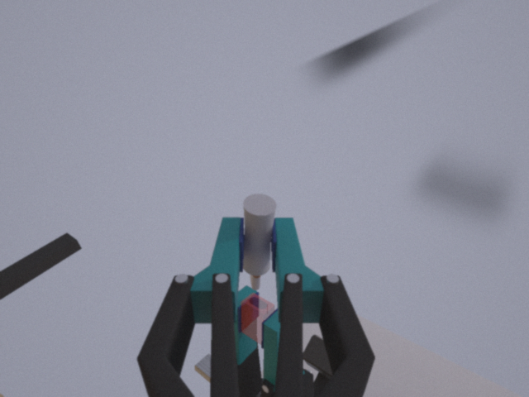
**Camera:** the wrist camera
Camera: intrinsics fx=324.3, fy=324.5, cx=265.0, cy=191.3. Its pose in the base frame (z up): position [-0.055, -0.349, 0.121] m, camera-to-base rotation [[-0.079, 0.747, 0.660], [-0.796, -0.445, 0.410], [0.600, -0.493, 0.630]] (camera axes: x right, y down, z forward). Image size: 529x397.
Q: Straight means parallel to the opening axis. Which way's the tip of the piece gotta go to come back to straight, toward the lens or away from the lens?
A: Toward
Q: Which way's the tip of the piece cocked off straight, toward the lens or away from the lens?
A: Away
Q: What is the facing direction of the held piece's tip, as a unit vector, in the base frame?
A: [0.99, -0.09, -0.09]
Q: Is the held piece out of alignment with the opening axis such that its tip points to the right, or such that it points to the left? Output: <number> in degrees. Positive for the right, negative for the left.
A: -2
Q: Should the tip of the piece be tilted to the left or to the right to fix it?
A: The tip should be tilted to the right.
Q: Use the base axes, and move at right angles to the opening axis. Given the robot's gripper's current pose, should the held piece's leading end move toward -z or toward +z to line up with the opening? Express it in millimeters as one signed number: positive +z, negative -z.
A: 1
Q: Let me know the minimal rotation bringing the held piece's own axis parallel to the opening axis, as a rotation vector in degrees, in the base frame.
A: [0, 8, -9]
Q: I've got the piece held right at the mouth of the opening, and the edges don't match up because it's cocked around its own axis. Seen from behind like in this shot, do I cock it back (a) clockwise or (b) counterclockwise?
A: b
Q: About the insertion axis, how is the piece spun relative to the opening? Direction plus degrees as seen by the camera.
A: CW 40°
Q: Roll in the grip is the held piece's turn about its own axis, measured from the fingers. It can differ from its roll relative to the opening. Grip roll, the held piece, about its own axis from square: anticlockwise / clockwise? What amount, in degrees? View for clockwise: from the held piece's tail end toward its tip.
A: Anticlockwise, 10 degrees
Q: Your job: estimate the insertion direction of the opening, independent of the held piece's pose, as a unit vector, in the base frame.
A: [0.95, -0.24, -0.22]
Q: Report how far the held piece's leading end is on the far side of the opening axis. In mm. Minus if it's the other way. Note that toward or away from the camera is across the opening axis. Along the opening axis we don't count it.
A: 0
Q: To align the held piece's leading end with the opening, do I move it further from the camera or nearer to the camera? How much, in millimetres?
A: 0 mm
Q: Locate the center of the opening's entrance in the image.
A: (257, 302)
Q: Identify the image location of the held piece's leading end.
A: (254, 282)
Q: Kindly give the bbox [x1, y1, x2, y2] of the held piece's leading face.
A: [250, 275, 259, 290]
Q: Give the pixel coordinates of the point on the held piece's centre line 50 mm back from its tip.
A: (259, 213)
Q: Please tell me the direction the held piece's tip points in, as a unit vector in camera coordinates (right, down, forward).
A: [-0.06, 0.82, 0.57]
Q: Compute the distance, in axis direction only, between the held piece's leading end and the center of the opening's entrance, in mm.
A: 14 mm
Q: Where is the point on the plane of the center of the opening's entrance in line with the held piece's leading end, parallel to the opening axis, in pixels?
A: (254, 302)
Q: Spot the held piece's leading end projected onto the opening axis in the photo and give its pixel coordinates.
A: (258, 283)
